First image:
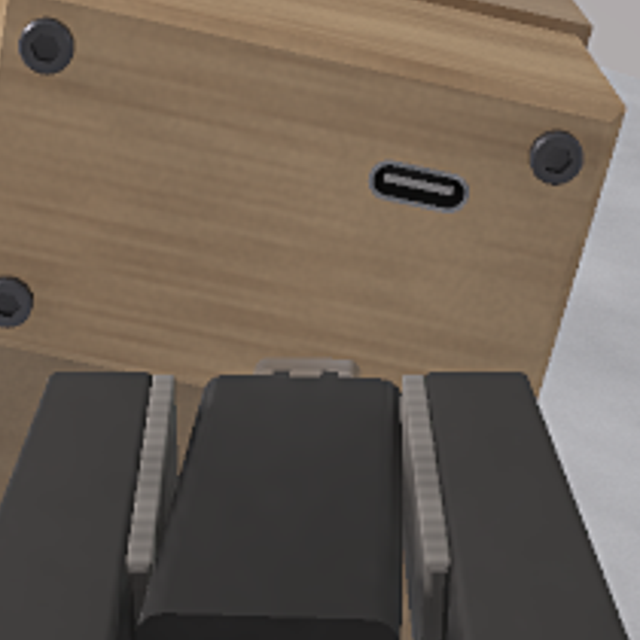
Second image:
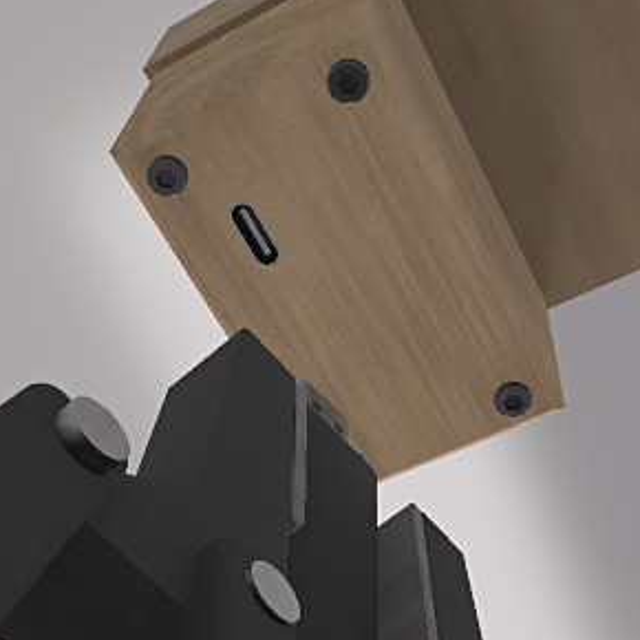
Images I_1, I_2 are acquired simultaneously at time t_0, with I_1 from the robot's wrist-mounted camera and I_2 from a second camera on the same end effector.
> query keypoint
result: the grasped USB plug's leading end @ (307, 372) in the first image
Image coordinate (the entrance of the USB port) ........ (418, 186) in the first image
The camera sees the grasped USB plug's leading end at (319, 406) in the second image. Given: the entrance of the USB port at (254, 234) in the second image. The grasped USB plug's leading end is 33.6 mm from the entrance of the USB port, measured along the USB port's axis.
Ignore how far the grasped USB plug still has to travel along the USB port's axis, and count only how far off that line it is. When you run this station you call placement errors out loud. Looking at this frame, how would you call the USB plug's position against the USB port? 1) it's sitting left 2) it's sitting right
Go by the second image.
2
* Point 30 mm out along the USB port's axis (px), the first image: (440, 296)
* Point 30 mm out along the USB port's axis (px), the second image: (223, 348)
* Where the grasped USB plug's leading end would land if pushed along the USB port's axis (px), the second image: (337, 270)
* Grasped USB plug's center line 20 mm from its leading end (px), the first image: (291, 485)
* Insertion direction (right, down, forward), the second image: [0.07, -0.57, 0.82]
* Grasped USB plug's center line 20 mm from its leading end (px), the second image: (311, 525)
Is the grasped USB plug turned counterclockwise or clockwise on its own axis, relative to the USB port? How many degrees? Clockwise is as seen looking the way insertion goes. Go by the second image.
12 degrees counterclockwise
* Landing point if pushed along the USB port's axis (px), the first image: (308, 236)
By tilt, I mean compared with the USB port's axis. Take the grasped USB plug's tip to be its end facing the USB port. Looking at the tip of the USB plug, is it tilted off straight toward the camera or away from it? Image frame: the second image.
Toward
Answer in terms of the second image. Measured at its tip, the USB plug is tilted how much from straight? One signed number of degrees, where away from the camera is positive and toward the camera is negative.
-2°
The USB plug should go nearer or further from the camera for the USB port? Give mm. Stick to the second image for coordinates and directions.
Nearer, 3 mm.
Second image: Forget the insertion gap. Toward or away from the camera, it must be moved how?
Toward the camera
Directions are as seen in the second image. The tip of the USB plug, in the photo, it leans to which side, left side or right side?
left
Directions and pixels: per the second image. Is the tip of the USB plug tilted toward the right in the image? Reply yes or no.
no
